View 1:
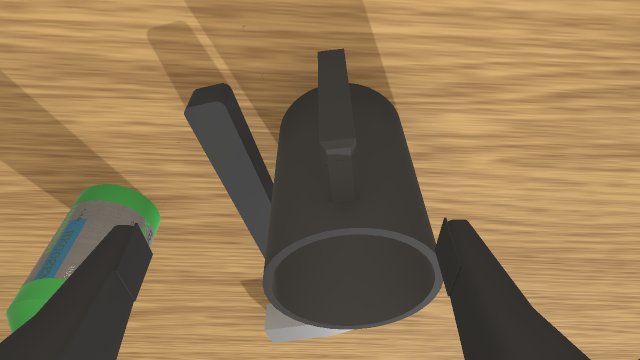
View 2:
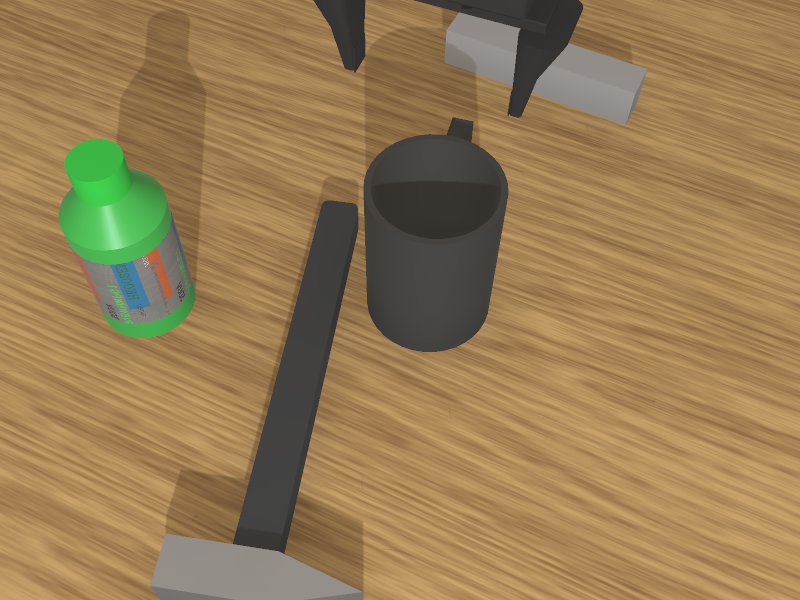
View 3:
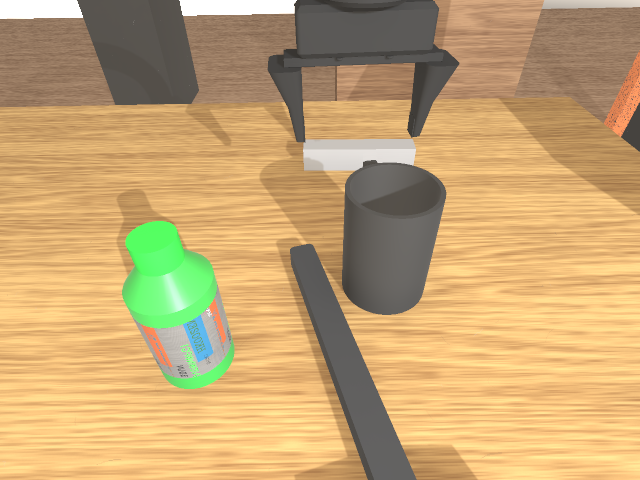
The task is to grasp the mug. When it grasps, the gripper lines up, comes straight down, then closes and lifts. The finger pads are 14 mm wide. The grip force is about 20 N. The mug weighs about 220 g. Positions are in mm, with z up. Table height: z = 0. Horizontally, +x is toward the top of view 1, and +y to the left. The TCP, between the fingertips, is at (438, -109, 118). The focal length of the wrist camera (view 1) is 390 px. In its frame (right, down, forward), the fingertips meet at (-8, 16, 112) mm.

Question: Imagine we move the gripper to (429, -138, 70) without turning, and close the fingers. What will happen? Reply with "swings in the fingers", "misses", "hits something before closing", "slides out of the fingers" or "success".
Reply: success

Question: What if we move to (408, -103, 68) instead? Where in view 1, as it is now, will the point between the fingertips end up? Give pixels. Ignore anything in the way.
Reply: (287, 191)

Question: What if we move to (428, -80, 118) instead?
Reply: (197, 258)

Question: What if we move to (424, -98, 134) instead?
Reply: (253, 314)

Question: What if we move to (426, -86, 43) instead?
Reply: (248, 124)

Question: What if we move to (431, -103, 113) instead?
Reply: (276, 239)

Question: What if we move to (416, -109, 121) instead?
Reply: (295, 288)

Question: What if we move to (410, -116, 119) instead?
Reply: (318, 295)

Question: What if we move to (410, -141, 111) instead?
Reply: (389, 273)
